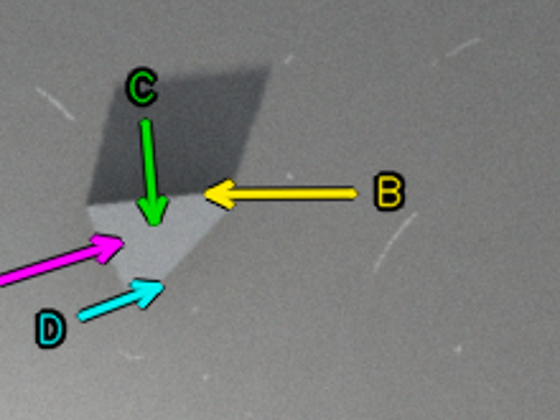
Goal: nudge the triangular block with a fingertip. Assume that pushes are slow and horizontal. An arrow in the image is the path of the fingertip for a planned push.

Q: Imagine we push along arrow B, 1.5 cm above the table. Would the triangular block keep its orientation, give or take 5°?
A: No.
